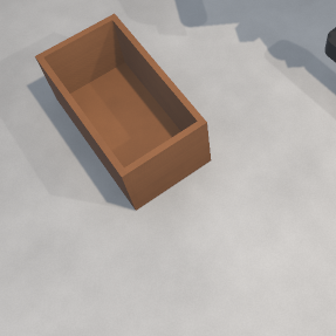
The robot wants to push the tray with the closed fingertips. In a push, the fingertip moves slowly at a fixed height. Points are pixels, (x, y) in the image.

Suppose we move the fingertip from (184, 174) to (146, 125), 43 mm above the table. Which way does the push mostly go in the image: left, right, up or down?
up

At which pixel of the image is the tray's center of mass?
(126, 113)

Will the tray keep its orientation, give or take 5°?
Yes
